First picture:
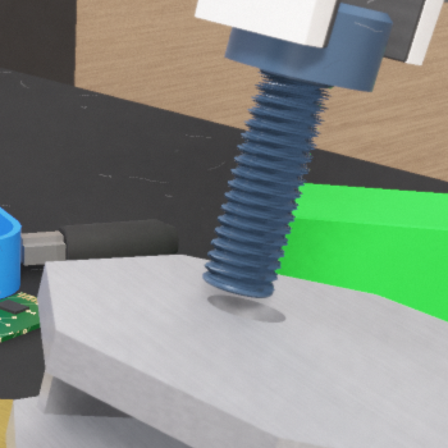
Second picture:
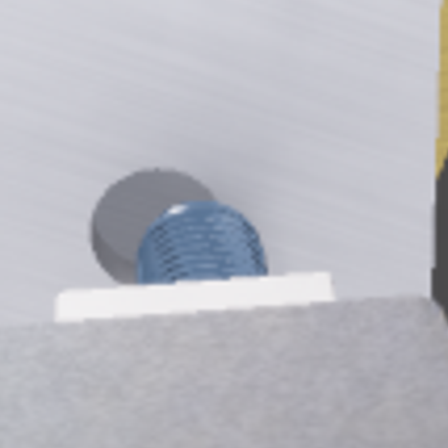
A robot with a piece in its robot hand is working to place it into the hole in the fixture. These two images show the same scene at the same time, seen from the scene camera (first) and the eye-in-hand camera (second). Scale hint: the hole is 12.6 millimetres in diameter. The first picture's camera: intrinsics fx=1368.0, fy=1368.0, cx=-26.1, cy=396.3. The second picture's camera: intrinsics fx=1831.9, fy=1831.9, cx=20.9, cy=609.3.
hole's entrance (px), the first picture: [246, 308]
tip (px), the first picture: [236, 287]
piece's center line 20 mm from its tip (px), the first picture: [271, 164]
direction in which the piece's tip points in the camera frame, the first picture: [-0.21, 0.92, 0.32]
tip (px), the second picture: [200, 256]
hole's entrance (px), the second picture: [157, 232]
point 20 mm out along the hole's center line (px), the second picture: [157, 333]
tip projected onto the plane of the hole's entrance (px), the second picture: [199, 246]
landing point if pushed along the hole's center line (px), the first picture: [233, 299]
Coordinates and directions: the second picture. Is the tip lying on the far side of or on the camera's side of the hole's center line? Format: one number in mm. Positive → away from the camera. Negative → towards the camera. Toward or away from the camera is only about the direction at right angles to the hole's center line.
1.6
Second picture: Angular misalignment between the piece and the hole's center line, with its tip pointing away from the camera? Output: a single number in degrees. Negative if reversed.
-1.1
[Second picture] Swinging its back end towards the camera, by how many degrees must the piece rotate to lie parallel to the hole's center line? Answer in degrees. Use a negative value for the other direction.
1.1
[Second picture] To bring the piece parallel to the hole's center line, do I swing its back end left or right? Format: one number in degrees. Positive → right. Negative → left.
-0.5
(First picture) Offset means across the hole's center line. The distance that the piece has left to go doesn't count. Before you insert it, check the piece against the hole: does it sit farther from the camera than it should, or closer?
Farther
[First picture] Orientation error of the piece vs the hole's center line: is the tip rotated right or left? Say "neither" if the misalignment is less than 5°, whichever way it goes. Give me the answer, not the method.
neither
